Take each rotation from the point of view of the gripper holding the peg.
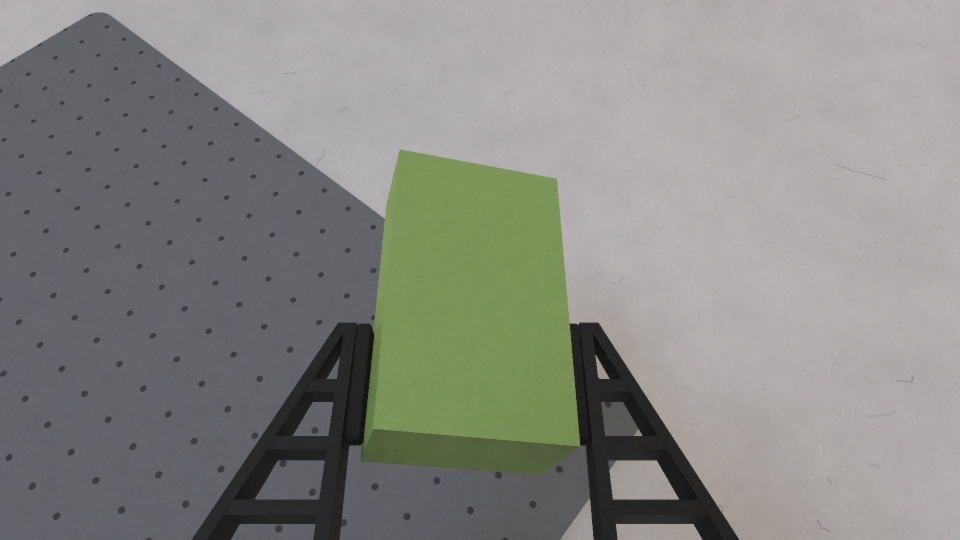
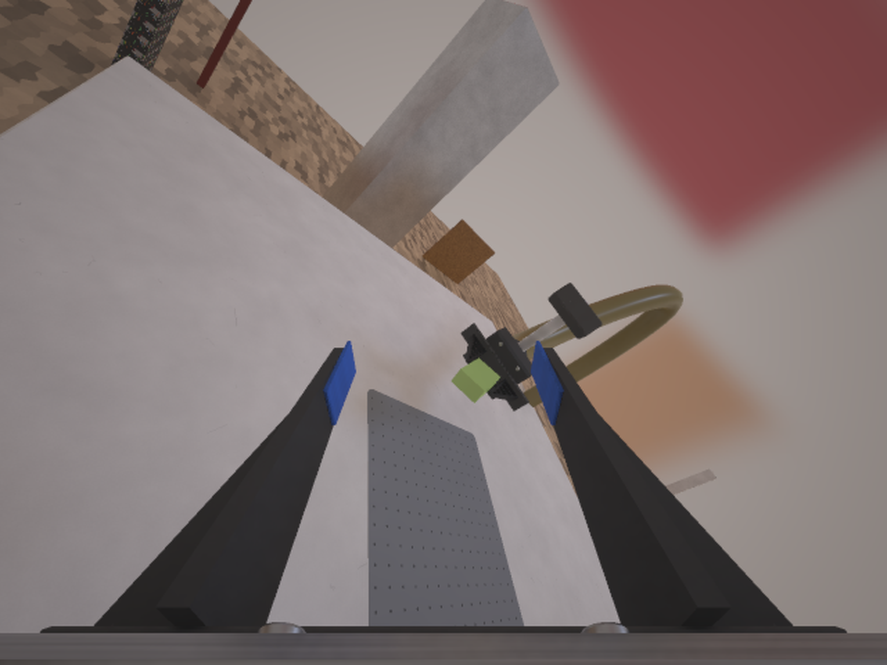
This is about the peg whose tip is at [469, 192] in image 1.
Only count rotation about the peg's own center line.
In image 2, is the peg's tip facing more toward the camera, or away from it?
toward
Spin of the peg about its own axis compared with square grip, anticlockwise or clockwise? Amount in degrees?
15.4 deg clockwise
